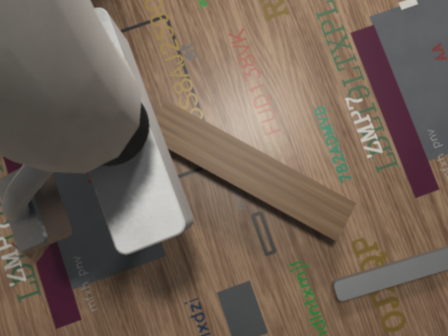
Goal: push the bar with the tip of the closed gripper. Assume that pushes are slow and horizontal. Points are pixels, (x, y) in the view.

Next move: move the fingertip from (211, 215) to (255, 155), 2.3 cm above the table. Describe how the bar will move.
It slides, and turns clockwise by about 20° (seen from above).
